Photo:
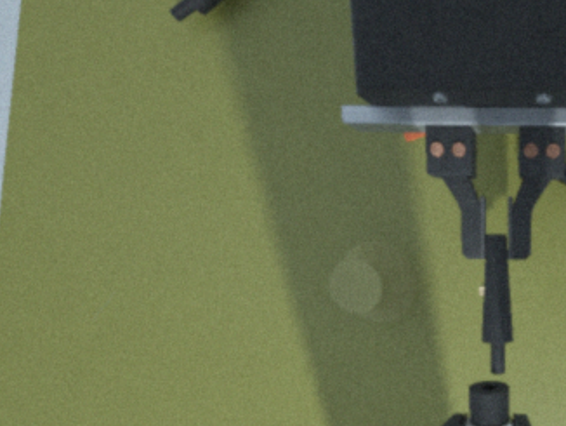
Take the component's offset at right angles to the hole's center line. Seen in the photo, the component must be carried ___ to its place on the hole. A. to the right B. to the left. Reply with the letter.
B
